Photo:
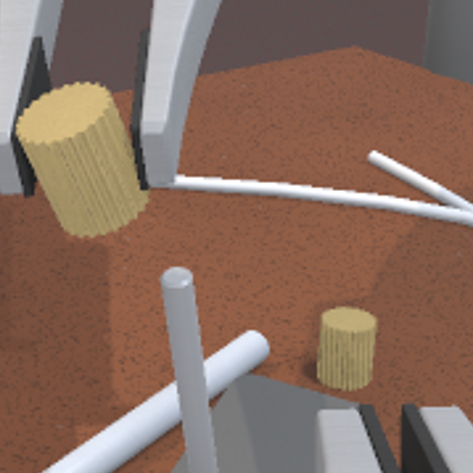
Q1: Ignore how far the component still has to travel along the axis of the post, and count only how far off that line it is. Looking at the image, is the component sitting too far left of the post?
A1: Yes
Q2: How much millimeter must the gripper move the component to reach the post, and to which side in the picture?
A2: 9.6 mm to the right
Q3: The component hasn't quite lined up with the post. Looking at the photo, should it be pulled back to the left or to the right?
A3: It should be pulled back to the right.
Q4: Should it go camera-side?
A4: Yes.
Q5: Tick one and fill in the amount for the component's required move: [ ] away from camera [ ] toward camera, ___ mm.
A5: Toward camera, 1.3 mm
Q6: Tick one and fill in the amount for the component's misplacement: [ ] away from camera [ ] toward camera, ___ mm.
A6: Away from camera, 1.3 mm
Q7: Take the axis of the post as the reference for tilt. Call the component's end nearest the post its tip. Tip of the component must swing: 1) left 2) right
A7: 1
